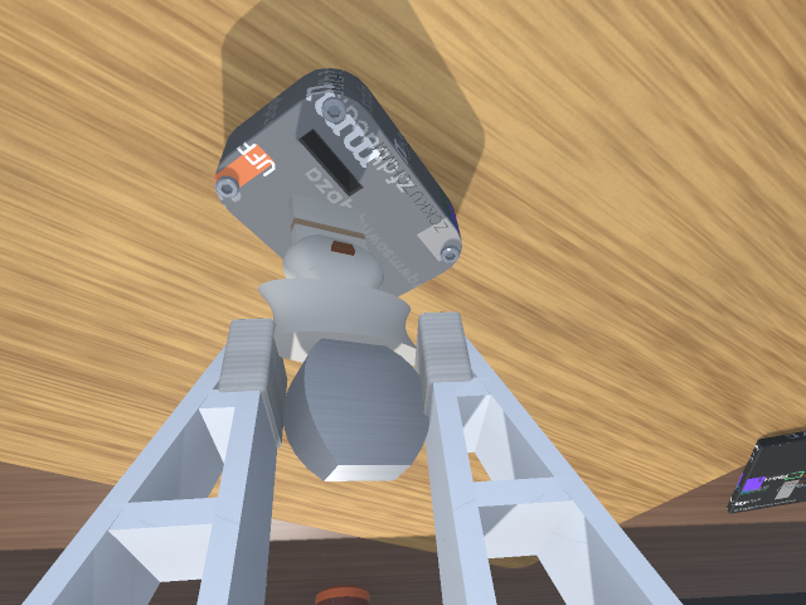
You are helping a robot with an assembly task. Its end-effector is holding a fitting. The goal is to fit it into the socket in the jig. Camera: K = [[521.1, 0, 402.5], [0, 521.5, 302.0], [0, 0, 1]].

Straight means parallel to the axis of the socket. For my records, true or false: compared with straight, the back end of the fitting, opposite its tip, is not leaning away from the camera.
False
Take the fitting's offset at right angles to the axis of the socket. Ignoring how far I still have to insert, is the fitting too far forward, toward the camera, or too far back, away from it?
It's too far back.
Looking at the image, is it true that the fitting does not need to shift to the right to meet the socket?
No
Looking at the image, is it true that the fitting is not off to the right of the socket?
Yes
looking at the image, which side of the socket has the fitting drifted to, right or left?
left
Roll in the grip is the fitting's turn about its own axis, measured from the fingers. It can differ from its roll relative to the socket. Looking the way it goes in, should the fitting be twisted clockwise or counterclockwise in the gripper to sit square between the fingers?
It should be twisted counterclockwise in the gripper.
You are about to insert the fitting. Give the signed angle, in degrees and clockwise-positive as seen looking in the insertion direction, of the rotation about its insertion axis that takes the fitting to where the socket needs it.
+29°
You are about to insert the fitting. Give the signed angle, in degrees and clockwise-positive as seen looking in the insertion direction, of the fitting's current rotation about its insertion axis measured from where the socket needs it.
-29°
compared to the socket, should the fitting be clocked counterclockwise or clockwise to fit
clockwise
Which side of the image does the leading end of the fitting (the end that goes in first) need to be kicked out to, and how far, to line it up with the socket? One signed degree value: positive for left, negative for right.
-8°
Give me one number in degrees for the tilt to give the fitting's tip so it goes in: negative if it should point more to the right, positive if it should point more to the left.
-8°
